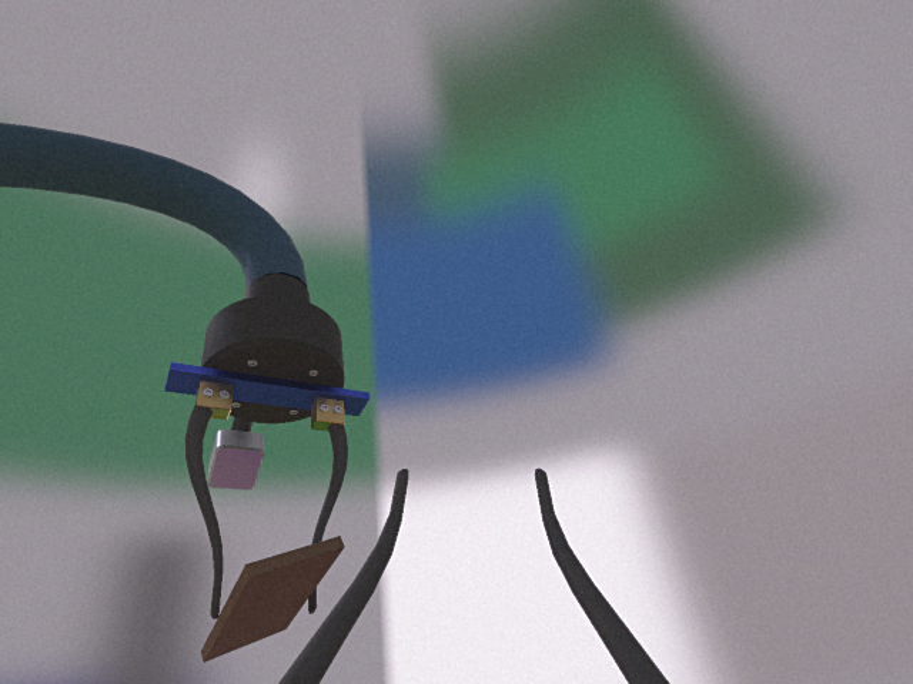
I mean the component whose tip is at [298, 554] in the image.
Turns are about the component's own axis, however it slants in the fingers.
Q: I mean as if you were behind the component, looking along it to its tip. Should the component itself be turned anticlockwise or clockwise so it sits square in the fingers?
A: anticlockwise
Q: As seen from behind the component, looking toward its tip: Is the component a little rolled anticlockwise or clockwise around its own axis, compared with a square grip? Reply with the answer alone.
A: clockwise
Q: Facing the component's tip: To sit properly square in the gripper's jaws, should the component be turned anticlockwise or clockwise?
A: clockwise
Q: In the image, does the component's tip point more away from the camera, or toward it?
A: toward
